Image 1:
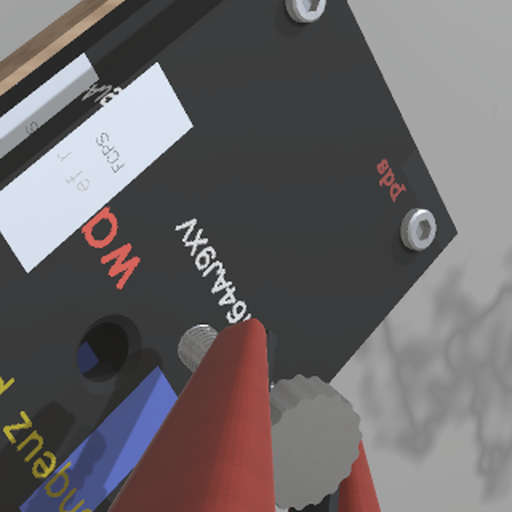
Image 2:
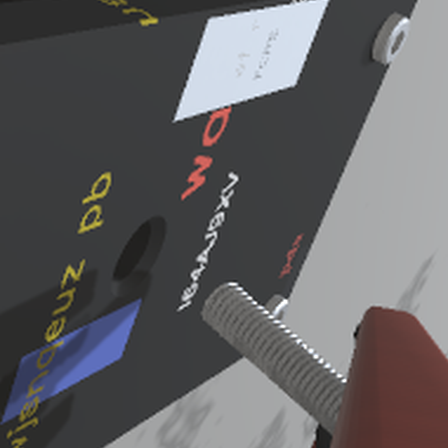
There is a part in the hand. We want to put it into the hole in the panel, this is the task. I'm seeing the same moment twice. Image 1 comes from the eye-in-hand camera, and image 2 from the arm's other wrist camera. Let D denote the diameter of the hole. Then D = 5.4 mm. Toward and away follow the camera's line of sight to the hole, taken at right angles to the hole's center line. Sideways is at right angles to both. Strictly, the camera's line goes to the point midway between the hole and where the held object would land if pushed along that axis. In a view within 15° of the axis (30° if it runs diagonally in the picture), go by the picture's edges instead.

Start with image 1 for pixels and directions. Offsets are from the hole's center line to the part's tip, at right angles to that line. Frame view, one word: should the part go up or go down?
down
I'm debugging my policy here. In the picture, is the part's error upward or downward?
Upward
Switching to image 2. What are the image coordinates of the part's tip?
(219, 301)
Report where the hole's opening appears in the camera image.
(139, 256)
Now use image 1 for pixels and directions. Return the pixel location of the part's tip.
(197, 344)
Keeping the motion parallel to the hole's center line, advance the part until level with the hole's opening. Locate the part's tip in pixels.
(161, 333)
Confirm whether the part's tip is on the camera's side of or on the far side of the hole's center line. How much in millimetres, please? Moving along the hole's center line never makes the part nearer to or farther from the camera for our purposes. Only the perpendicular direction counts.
5 mm to the far side
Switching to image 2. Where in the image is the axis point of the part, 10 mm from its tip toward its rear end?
(303, 376)
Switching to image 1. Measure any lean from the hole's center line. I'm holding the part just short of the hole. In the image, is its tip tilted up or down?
Up
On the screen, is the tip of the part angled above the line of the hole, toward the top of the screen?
Yes
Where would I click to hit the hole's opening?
(108, 354)
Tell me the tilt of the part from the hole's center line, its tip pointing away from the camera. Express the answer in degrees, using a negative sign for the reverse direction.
+6
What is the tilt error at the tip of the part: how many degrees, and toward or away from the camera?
6° away from the camera
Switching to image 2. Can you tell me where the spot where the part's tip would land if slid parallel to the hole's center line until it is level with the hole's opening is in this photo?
(162, 267)
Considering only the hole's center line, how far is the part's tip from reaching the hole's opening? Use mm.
6 mm
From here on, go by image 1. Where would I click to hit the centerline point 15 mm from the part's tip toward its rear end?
(274, 417)
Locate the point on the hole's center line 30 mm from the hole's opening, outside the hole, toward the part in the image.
(329, 430)
